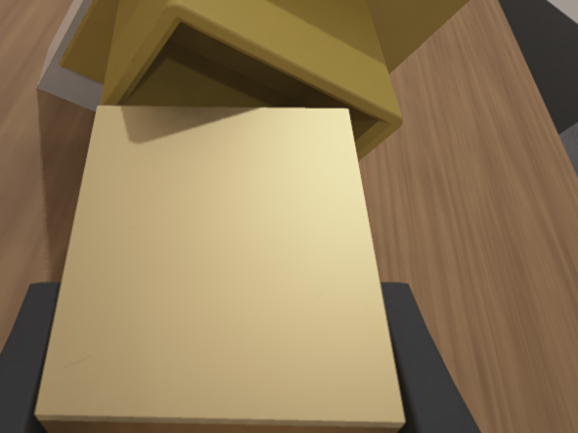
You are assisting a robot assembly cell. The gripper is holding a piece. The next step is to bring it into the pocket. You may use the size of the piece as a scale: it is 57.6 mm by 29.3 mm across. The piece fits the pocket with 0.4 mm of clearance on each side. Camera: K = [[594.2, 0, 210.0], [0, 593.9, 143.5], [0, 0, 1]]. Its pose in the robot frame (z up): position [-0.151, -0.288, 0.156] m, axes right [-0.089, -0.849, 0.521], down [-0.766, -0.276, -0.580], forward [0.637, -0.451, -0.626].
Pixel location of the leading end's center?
[221, 146]

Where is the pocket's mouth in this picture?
[252, 119]

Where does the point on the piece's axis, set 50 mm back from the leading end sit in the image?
[219, 342]

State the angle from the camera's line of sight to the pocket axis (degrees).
45°

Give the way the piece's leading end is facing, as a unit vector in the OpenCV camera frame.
[0.02, -0.76, 0.65]

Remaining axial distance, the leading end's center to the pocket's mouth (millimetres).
5.8 mm

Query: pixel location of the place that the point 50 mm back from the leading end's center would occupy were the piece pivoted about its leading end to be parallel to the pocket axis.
[224, 338]

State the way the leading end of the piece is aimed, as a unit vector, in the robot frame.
[0.99, -0.10, 0.04]

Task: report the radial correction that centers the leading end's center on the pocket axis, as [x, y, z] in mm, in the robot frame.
[-0.5, -4.6, 7.3]

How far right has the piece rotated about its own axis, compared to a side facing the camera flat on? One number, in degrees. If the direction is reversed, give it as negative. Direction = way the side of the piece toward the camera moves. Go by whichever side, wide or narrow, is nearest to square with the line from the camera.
0

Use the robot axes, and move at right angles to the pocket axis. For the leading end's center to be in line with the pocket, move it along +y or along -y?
-y

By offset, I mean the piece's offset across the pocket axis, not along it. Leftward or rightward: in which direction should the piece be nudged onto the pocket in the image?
Rightward

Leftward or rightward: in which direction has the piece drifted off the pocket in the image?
Leftward

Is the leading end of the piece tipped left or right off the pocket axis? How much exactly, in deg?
right, 1°

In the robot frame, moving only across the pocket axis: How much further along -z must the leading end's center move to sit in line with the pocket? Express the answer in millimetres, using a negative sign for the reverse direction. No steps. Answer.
-7.3

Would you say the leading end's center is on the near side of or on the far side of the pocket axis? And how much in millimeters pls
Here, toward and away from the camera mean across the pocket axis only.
far side, 3.3 mm

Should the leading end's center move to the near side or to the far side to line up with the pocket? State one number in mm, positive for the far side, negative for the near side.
-3.3

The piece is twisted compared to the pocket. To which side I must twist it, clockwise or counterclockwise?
Clockwise

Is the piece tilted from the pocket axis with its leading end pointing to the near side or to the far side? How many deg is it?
near side, 2°

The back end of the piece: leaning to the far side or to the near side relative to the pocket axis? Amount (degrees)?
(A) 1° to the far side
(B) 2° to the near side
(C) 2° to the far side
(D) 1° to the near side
C
